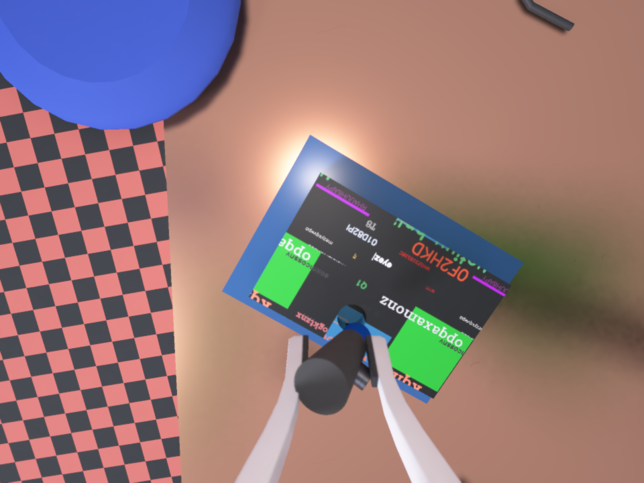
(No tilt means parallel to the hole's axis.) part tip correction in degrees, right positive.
-18.7
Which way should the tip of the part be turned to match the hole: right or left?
Left
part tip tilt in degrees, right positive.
18.7
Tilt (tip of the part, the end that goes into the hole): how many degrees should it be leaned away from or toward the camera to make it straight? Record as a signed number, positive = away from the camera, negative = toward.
-9.0°
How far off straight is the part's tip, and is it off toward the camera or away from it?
9.0°, away from the camera
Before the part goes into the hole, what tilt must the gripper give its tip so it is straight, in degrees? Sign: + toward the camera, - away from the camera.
+9.0°
